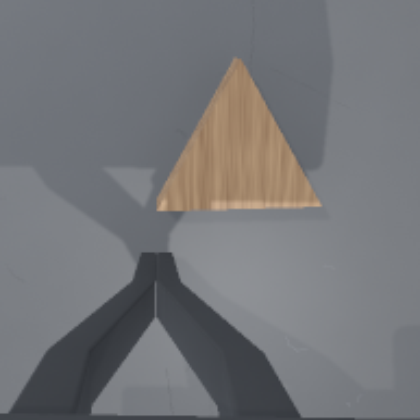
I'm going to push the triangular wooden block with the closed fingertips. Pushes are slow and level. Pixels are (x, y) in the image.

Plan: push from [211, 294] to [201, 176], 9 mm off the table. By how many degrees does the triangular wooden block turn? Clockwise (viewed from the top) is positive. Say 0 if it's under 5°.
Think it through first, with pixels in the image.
In the image, it goes mostly up.
The center of mass is at [236, 157].
The push's line passes left of the center of mass.
Pushing up, left of the center of mass, turns it clockwise.
Answer: 22
